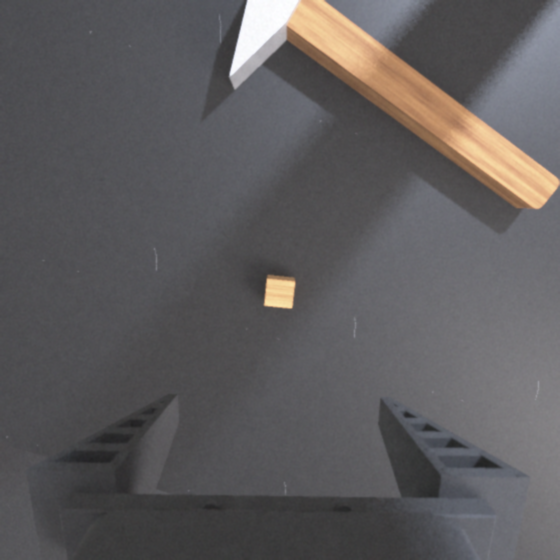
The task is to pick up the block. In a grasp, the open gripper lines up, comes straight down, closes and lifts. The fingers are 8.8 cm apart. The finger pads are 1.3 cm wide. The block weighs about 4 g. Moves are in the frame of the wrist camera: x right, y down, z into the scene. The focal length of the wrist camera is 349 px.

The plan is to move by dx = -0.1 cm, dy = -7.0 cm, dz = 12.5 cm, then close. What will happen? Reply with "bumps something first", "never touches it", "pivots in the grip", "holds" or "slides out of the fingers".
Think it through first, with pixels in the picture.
Open fingertips: [222, 262] and [332, 264]
Their height above the table: 0.8 cm
Way in: clear.
Between the pads: nothing. They close 0.4 cm to the side of it.
Answer: never touches it
